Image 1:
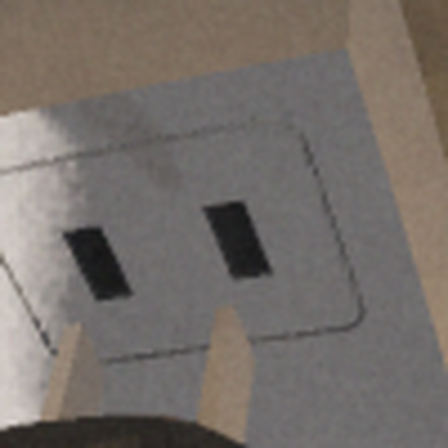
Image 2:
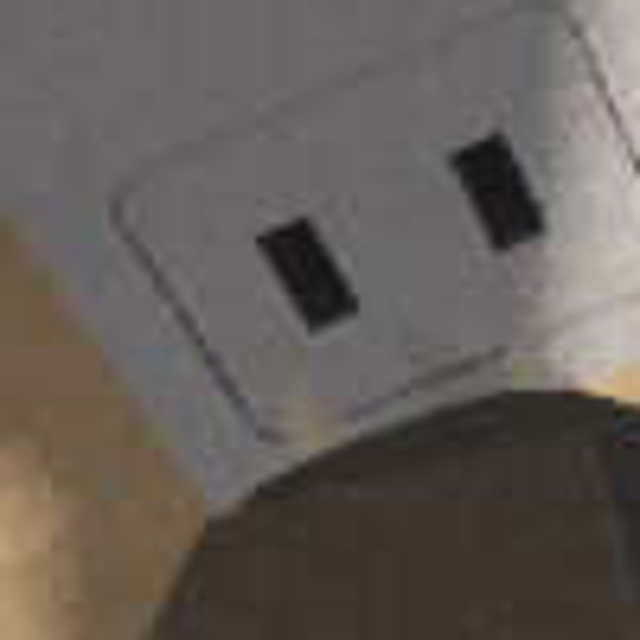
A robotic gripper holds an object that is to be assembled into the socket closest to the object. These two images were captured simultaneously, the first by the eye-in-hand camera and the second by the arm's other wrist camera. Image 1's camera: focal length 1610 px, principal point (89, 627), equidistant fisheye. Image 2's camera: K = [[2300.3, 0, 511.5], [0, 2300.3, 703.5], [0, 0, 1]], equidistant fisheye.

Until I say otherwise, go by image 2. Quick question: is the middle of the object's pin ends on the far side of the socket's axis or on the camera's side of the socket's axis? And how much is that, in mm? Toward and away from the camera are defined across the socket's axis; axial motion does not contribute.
far side, 0.2 mm
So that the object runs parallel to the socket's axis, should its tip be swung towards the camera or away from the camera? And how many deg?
0°
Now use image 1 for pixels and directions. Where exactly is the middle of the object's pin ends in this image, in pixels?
(160, 339)
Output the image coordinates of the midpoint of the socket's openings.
(167, 252)
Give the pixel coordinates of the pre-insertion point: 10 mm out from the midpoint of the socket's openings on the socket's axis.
(150, 334)
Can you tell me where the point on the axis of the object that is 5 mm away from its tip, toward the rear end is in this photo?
(151, 384)
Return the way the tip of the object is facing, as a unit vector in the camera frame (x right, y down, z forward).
[0.17, -0.81, 0.56]
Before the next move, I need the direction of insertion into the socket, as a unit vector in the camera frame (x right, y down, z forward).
[0.17, -0.81, 0.56]
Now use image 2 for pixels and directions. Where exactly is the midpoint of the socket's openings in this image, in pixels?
(403, 234)
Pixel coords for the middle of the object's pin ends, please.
(413, 349)
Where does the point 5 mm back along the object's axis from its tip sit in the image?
(425, 405)
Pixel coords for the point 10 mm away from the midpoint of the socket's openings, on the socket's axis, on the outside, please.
(427, 335)
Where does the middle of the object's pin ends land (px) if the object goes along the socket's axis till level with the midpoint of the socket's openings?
(388, 240)
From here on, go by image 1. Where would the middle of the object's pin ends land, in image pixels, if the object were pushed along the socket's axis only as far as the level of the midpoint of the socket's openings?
(178, 251)
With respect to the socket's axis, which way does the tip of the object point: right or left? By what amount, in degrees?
0°
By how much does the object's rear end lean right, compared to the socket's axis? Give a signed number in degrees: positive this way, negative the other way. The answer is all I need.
0
